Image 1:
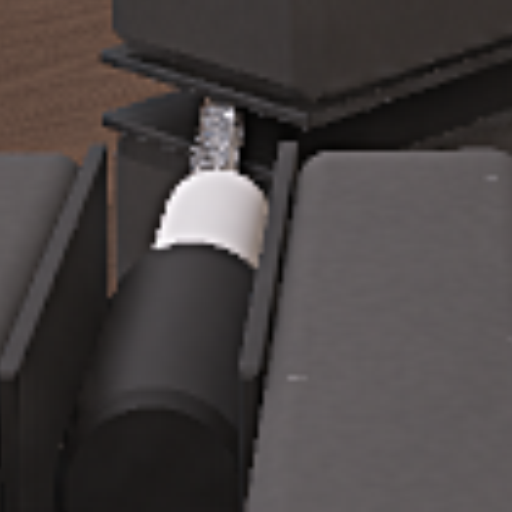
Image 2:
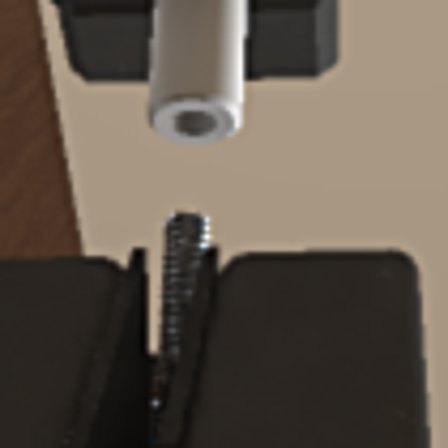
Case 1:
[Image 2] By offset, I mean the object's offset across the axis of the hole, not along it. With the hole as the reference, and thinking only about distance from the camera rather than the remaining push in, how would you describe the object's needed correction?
Closer to the camera
